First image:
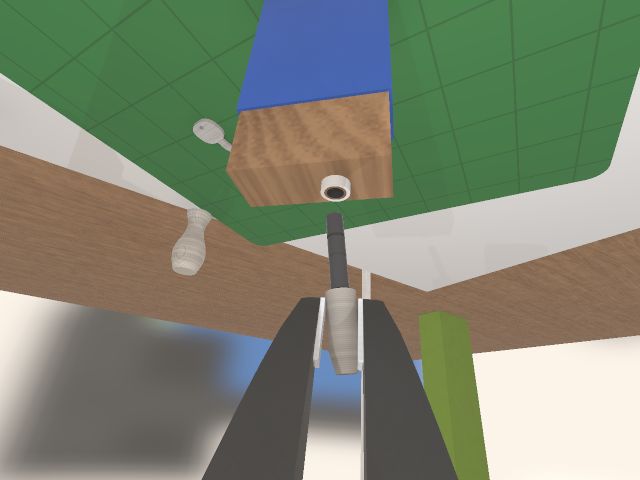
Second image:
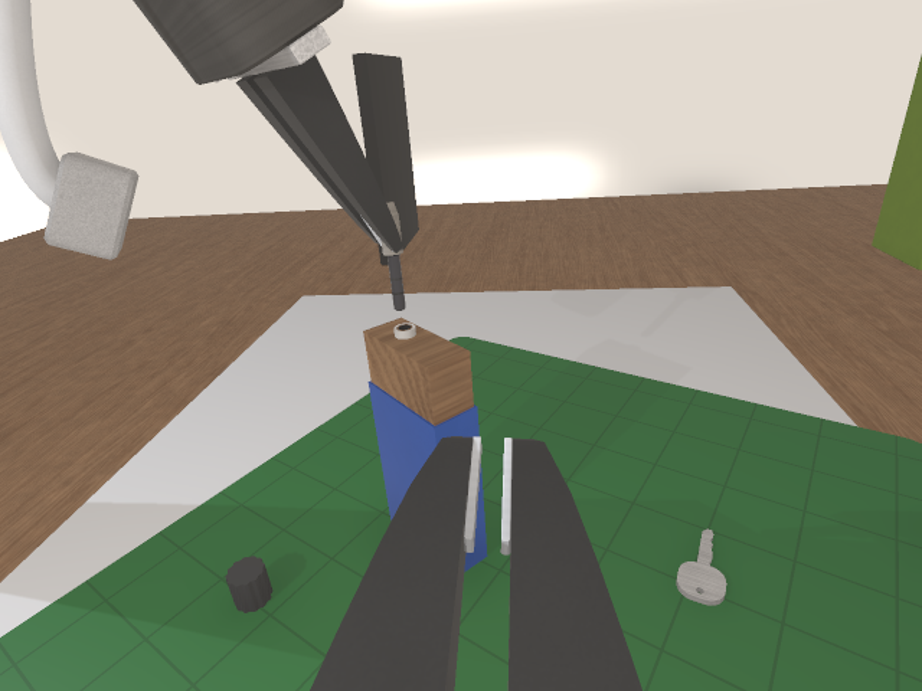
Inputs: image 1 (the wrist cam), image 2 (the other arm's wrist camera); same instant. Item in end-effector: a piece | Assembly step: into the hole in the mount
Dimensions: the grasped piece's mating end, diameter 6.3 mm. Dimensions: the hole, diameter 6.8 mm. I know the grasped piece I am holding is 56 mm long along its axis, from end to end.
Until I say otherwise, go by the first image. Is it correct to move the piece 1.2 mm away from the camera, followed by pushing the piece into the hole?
Not yet. Tilt the piece's back end 6.7 deg left and 2.4 deg toward the camera, pivoting on its tip. Then make that move, and push it straight in.
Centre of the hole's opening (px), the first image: (335, 193)
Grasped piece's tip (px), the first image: (334, 214)
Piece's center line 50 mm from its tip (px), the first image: (345, 354)
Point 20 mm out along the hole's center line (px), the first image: (333, 238)
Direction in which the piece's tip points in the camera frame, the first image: [-0.05, -0.90, 0.43]
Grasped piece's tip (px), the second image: (400, 309)
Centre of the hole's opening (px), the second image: (404, 327)
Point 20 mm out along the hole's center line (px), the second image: (400, 292)
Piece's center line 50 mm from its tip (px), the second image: (388, 213)
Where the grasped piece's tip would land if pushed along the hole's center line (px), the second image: (402, 328)
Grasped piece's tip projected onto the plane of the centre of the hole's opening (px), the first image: (335, 191)
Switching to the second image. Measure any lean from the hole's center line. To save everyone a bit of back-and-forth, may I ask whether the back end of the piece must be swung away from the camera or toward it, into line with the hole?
Toward
